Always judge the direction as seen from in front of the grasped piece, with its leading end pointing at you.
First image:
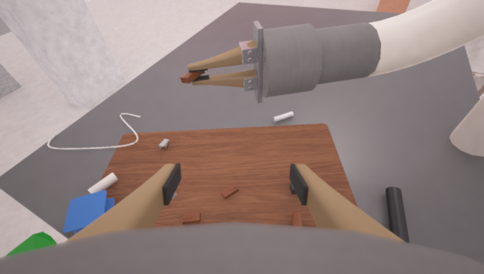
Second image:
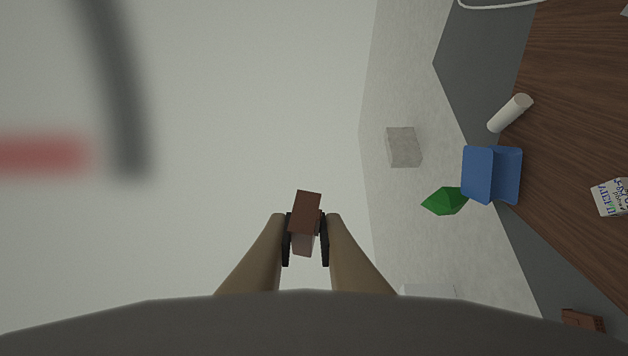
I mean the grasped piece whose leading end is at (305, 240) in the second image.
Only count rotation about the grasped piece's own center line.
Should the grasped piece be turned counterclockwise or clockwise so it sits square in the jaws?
clockwise
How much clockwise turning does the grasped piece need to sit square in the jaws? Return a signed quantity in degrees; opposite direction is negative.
+12
